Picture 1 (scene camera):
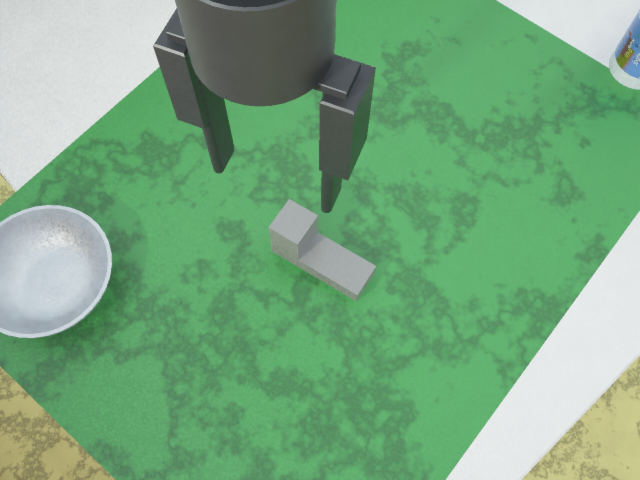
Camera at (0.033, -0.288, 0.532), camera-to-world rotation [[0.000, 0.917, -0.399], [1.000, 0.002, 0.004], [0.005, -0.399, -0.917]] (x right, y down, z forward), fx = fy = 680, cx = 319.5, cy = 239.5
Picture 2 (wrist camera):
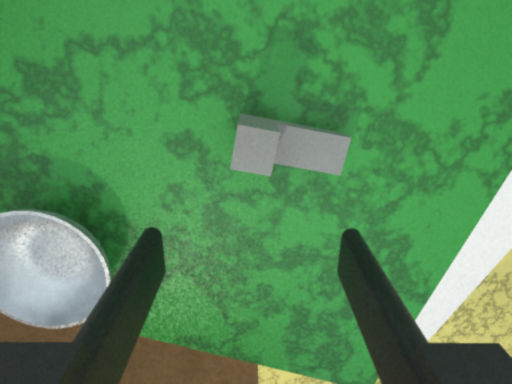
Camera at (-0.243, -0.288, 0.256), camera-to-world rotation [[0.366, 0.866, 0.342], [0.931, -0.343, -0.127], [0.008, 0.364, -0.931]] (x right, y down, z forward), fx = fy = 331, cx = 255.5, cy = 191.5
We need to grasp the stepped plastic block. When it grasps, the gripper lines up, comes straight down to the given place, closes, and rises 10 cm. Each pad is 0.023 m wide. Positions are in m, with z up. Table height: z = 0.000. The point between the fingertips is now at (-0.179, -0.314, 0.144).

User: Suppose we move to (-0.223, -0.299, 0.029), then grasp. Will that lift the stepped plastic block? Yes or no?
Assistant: No
